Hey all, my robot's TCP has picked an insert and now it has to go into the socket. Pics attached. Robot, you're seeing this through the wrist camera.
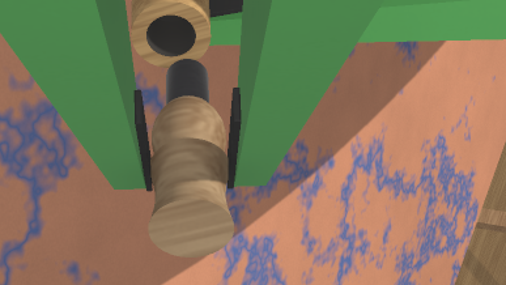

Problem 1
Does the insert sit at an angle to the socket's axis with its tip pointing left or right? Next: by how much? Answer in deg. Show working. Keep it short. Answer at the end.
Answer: Tip at (187, 75)
30 mm back along its center line: (190, 199)
If it were straight, that would be at (191, 205)
The difference has a component of 0.4 px left
At about 6.36 px/mm, that's 0.4 / 6.36 = 0.1 mm
Its rear end leans asin(0.1 / 30) = 0° that way
Answer: 0°
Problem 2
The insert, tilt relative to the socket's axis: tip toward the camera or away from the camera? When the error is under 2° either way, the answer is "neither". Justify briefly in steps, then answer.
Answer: If it were straight, the insert would be seen about 41° from end-on
It's seen about 38° from end-on
Its rear end leans 41 - 38 = 3° toward the camera, so its tip points away from the camera
Answer: Away
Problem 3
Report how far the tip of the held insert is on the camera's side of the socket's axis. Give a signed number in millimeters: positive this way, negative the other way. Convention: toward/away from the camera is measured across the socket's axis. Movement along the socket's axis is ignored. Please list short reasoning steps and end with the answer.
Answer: Tip at (187, 75), socket at (171, 36)
Gap along the axis ≈ 1.0 mm
Pushed straight in, it lands at (187, 71)
Its miss has a component of 35.3 px away from the camera
Scale that way ≈ 4.73 px/mm
Offset = 35.3 / 4.73 = 7.5 mm
Answer: -7.5
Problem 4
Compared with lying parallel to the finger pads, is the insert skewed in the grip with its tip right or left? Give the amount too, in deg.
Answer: 0°
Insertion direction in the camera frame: [-0.04, -0.85, 0.53]
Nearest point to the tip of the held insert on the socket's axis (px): (171, 40)
